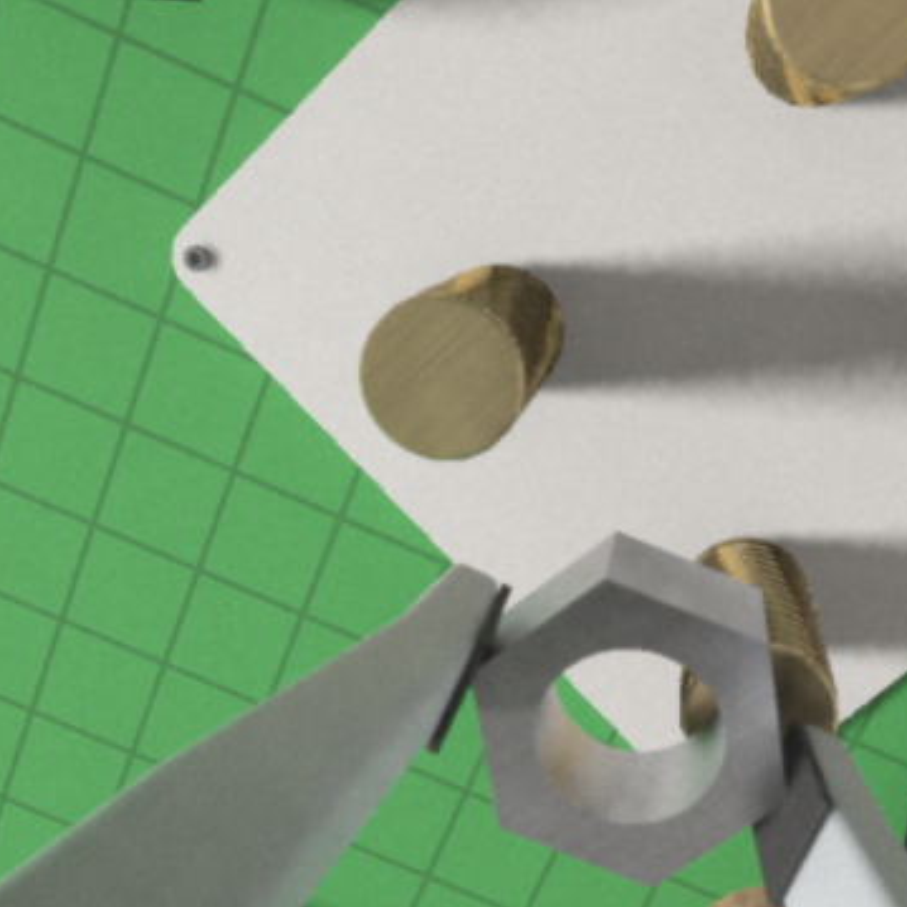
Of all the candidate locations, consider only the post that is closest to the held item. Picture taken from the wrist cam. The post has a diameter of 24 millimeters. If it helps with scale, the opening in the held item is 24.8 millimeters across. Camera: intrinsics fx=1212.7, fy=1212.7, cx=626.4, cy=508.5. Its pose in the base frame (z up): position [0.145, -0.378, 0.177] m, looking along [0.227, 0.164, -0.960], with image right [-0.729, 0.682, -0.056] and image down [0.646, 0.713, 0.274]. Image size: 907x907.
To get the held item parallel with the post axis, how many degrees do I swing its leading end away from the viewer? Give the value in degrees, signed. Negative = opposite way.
0
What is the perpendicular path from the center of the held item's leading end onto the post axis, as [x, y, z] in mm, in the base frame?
[-8.5, 17.2, 0.0]
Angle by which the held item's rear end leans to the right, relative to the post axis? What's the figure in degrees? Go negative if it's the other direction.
0
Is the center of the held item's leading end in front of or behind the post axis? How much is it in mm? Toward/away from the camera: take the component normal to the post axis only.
7.1 mm in front
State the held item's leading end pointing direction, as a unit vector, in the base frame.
[-0.01, 0.00, -1.00]
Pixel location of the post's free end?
(760, 718)
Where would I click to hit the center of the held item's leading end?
(638, 674)
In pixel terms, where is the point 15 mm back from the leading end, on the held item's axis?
(631, 720)
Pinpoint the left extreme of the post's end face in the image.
(685, 718)
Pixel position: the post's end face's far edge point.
(759, 785)
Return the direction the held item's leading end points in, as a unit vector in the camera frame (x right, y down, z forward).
[0.06, -0.28, 0.96]
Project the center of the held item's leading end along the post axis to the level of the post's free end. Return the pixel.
(638, 673)
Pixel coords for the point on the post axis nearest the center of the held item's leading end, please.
(760, 719)
